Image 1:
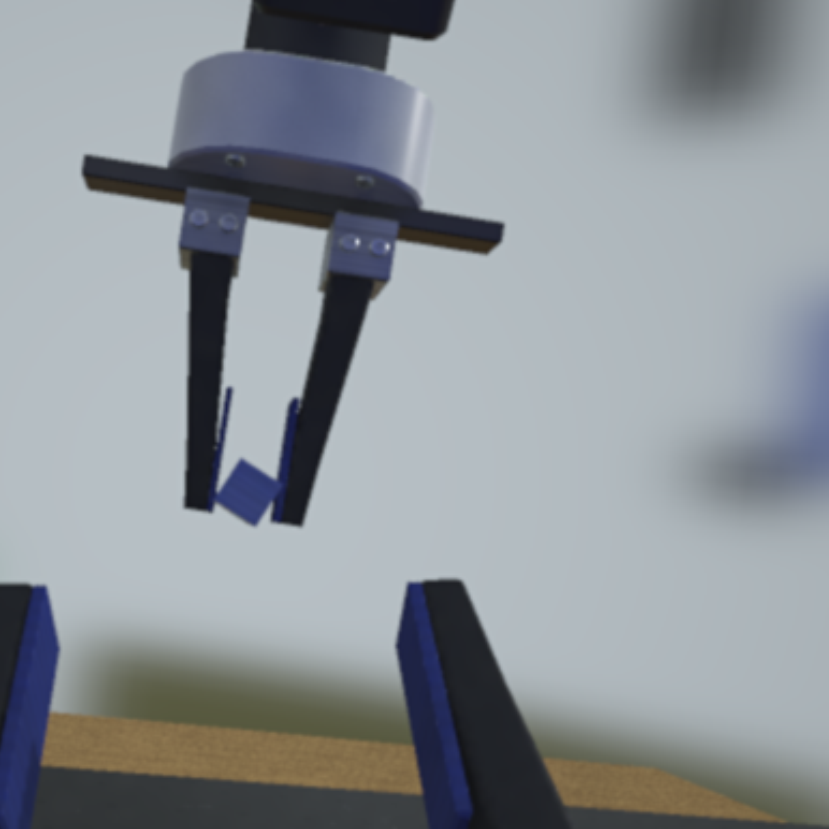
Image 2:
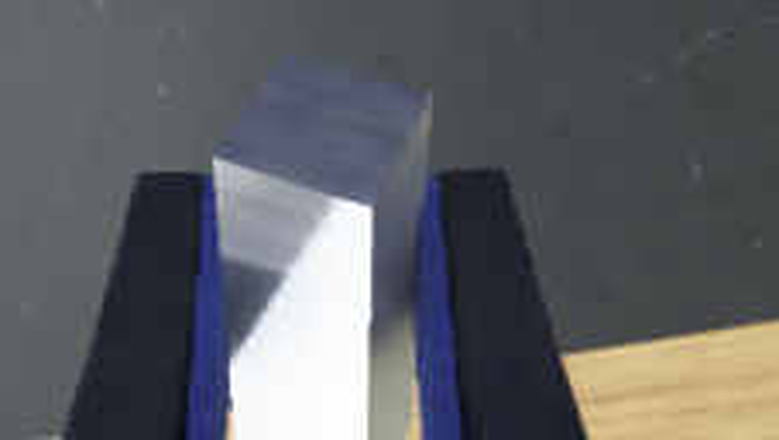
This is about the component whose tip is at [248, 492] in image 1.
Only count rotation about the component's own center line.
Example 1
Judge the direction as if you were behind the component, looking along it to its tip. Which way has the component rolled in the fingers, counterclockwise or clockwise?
counterclockwise
